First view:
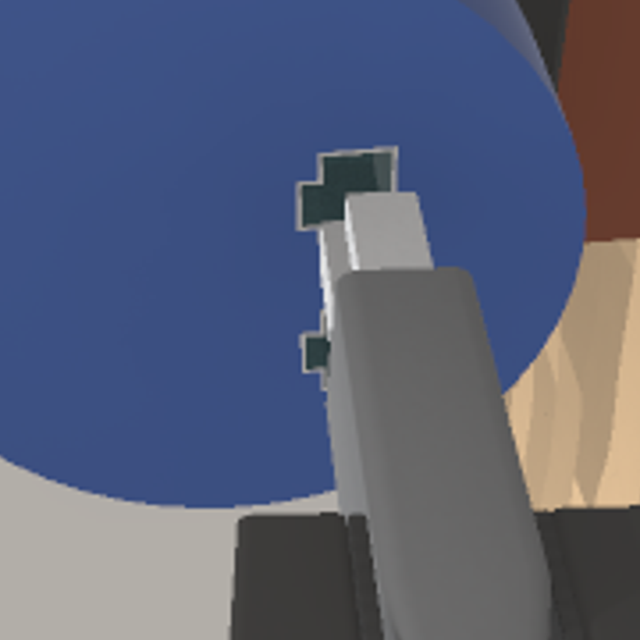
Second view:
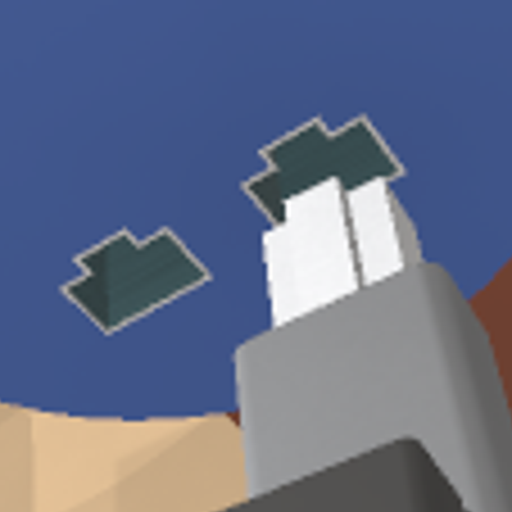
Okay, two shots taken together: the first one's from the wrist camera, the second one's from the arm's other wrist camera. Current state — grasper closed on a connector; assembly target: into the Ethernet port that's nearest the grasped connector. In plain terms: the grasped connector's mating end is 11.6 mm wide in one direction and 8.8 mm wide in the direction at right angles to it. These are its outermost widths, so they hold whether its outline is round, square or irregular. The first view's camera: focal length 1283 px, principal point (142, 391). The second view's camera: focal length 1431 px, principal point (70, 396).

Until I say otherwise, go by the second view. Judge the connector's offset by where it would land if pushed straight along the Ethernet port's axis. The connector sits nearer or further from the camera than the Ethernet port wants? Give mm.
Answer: Further, 1 mm.
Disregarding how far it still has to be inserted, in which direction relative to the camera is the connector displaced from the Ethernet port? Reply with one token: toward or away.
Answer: away
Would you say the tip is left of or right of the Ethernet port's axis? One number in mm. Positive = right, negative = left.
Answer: 0
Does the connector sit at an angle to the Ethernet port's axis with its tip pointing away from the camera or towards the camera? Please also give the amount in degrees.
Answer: 0 degrees
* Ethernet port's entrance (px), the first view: (357, 201)
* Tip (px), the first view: (375, 238)
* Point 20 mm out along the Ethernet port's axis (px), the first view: (380, 335)
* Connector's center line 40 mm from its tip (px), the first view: (436, 565)
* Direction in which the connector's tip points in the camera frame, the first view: [0.01, -0.71, 0.70]
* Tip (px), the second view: (337, 228)
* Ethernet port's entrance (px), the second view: (322, 178)
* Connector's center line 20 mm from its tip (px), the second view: (368, 388)
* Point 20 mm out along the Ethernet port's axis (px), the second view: (350, 327)
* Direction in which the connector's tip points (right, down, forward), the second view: [0.01, -0.71, 0.70]
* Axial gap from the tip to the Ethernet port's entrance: 6 mm
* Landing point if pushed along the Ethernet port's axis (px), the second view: (329, 186)
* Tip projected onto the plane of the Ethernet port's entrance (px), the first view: (369, 200)
